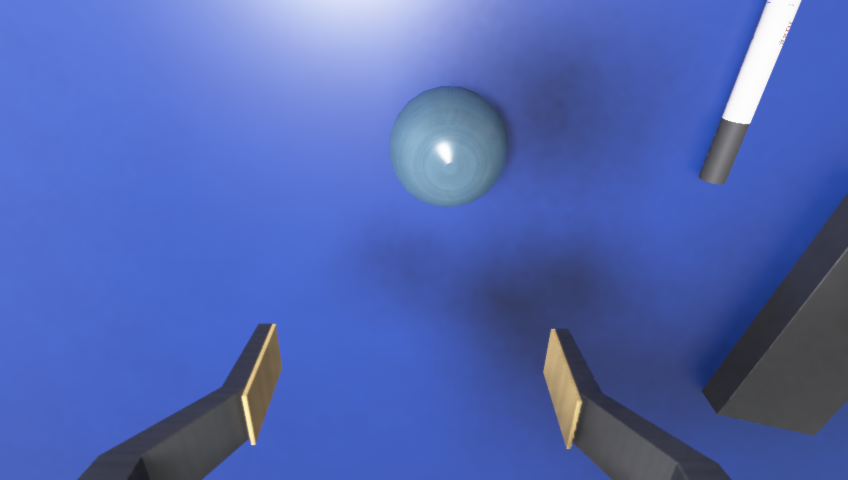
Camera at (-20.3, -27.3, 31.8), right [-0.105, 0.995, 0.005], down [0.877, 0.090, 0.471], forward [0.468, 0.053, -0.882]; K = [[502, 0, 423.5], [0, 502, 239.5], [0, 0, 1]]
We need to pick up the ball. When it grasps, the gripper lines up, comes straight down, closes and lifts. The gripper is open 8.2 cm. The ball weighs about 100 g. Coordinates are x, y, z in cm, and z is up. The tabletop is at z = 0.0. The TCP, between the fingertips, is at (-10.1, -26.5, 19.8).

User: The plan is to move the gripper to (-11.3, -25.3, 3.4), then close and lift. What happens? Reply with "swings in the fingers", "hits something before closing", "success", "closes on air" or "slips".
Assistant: success
